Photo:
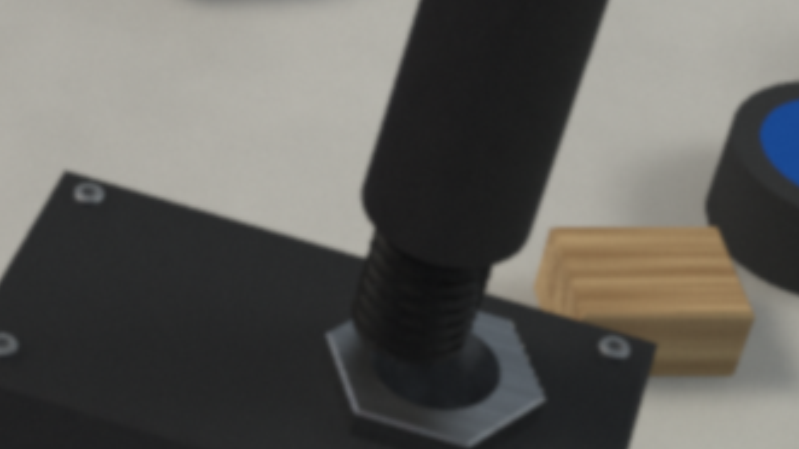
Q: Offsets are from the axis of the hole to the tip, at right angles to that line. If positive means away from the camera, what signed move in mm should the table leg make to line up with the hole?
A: -2.7 mm

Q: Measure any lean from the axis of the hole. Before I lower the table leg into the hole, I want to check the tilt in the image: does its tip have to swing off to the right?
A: Yes

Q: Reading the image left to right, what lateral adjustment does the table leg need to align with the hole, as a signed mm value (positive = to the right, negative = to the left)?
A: +4.6 mm

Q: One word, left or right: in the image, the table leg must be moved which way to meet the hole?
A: right

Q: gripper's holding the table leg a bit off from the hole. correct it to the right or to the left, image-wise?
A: to the right
